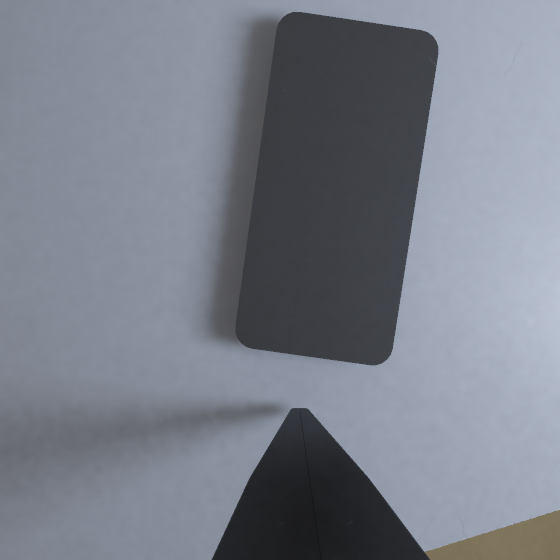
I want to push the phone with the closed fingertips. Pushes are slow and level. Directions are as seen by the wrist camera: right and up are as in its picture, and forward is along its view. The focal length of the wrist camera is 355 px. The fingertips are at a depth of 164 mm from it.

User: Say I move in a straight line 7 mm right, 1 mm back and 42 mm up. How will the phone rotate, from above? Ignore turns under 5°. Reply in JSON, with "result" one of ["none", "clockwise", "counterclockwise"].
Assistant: {"result": "none"}

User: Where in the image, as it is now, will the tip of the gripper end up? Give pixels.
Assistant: (314, 321)

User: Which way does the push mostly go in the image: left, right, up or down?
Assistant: up

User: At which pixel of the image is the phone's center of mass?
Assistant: (334, 193)

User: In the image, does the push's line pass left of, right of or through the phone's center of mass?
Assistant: Through it
